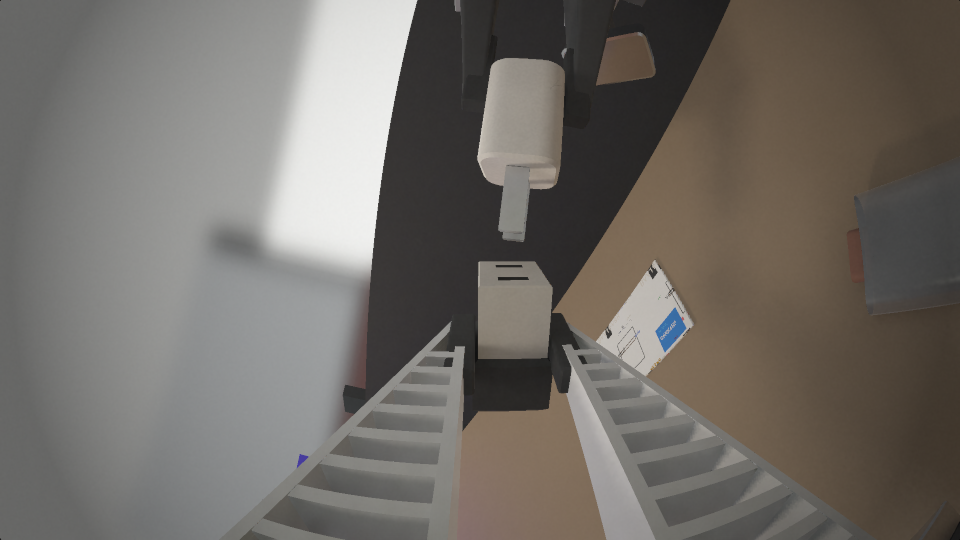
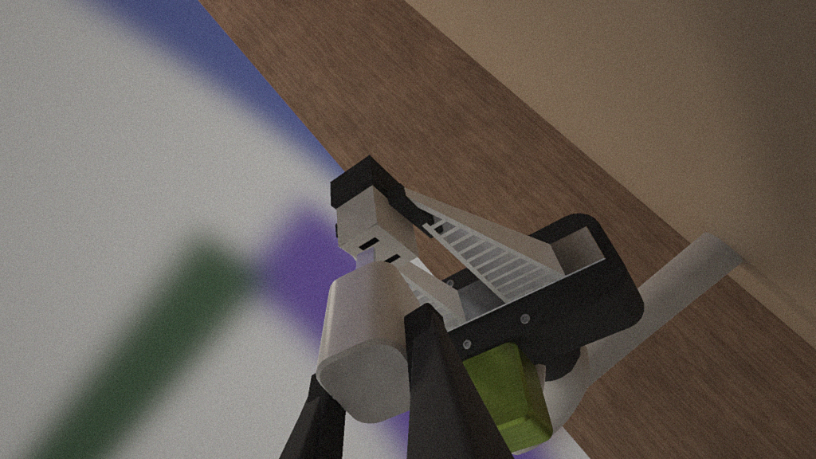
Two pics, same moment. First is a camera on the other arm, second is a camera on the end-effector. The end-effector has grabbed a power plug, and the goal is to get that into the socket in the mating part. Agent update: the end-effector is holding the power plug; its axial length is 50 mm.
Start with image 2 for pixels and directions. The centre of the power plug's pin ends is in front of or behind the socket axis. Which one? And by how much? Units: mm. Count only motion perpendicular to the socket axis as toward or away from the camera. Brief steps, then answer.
Image 2: tip at (376, 265), socket at (380, 252)
Image 1: tip at (512, 236), socket at (511, 271)
Let g be the gap along the axis, d the offset away from image 2's camera, and s the offset to the right in image 2
s ≈ -2.0 mm
In image 2 it looks 4.3 mm out along the axis: 0.77 g + 0.63 d + 0.01 s = 4.3
In image 1 it looks 9.5 mm out along the axis: 0.97 g - 0.23 d - 0.12 s = 9.5
Solving: g = 8.7 mm, d = -3.7 mm
So: in front, 3.7 mm

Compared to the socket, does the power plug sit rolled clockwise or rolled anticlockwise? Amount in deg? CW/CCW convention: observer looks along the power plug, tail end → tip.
clockwise, 10 degrees

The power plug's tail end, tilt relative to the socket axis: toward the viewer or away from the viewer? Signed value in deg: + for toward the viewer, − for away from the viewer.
19

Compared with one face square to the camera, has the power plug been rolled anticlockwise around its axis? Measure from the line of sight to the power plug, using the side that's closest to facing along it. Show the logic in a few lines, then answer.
Across its tip, its midline runs from (367, 269) to (384, 261)
Square to the camera, that would run from (366, 265) to (385, 265)
So it's rolled about 30° anticlockwise
So: yes

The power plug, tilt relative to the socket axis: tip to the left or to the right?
right

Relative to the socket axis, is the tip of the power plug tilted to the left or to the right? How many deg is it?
right, 4 degrees

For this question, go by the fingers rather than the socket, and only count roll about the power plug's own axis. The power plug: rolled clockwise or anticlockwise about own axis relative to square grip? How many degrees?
clockwise, 10 degrees

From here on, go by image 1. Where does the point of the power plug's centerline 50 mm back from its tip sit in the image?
(528, 82)

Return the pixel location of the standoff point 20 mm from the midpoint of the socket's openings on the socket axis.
(512, 195)

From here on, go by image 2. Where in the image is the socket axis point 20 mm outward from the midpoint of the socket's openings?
(386, 299)

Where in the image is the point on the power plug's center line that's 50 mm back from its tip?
(375, 385)

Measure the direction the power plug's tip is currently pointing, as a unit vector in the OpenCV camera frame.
[-0.06, -0.48, 0.87]

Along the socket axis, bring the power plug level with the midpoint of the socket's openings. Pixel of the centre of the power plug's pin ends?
(373, 246)

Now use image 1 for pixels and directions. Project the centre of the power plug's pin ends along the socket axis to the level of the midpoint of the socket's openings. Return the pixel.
(511, 267)
